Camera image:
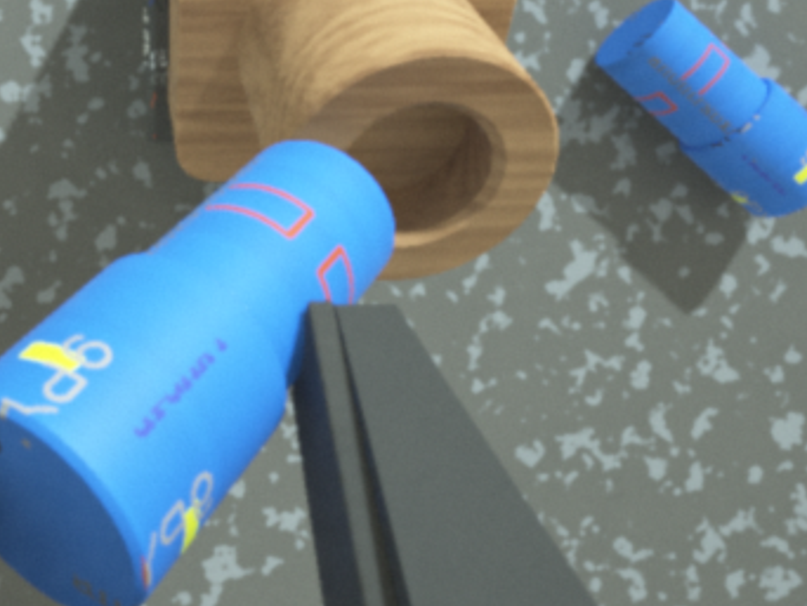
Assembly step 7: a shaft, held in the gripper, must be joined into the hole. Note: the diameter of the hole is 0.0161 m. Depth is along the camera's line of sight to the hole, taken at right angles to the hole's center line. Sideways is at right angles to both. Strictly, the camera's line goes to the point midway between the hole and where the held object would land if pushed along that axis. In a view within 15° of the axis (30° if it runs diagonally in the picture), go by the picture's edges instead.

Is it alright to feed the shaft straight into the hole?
Not yet. Swing the shaft's rear end 33.3° right and 20.9° away from the camera, pivoting on its tip. Shift the shaft 10.5 mm right and 6.8 mm away from the camera. Then slide it straight in.
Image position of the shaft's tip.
x=315, y=215
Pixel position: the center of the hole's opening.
x=417, y=177
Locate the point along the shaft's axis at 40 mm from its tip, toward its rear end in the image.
x=34, y=509
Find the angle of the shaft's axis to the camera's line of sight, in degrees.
40.8°
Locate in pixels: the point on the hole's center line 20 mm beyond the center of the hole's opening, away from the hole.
x=488, y=313
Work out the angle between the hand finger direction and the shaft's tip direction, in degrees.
36.5°
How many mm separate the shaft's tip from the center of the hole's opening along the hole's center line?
7.7 mm
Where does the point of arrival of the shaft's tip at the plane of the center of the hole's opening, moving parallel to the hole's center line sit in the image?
x=299, y=169
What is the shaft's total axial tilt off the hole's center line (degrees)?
38.6°
